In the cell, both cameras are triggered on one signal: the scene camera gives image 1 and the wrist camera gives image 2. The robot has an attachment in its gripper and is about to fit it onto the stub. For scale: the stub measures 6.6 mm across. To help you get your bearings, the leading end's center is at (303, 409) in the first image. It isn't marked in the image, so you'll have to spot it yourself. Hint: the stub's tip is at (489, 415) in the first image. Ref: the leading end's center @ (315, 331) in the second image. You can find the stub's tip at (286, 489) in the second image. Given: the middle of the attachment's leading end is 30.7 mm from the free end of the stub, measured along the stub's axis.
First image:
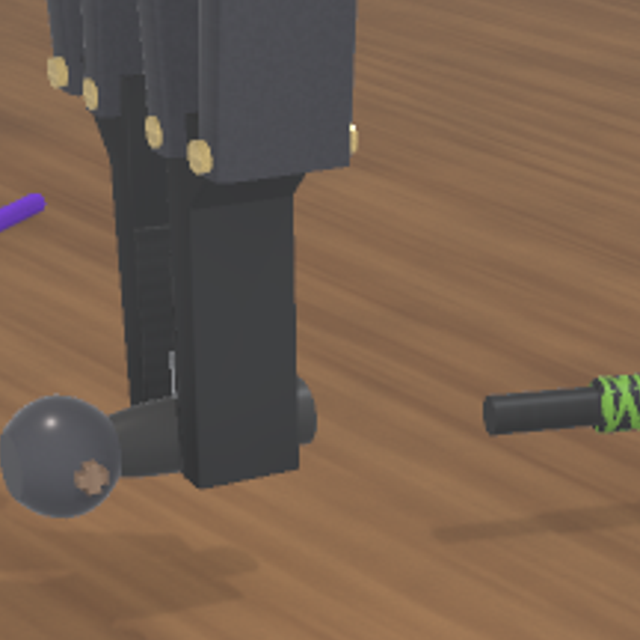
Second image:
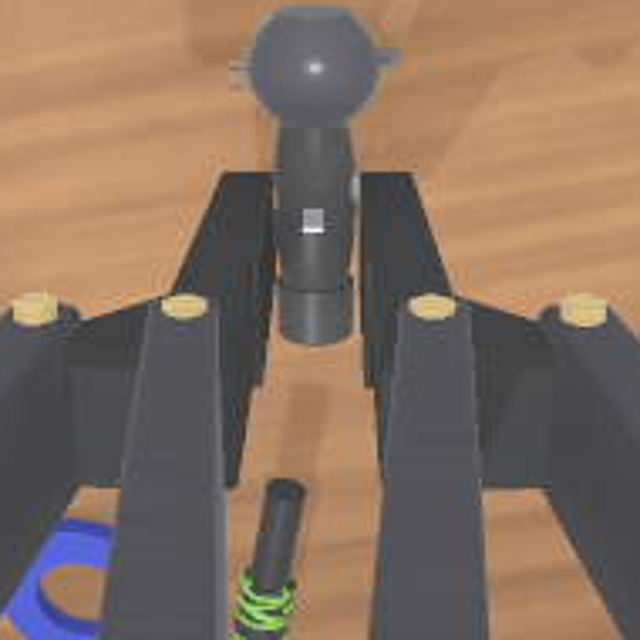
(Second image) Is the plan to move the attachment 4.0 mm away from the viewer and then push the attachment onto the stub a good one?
Not yet. Tilt the attachment's rear end 10.1 degrees to the right, pivoting on its leading end. Then make that move, and push it straight on.
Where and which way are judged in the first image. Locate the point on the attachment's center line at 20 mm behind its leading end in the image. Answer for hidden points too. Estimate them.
(180, 433)
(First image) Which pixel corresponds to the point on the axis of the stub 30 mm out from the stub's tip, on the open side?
(306, 432)
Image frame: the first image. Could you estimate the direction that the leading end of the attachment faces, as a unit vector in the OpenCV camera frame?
[0.81, -0.18, 0.56]
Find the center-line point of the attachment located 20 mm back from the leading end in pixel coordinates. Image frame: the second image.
(314, 198)
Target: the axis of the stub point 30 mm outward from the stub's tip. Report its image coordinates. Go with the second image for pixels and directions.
(317, 323)
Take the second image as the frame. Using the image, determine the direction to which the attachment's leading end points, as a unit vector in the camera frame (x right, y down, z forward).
[0.00, 0.96, 0.30]
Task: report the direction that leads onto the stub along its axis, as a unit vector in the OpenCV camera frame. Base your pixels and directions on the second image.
[-0.17, 0.93, 0.33]
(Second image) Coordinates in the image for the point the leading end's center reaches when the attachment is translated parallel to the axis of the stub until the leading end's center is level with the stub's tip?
(282, 503)
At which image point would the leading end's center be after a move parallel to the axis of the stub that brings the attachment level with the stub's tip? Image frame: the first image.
(490, 393)
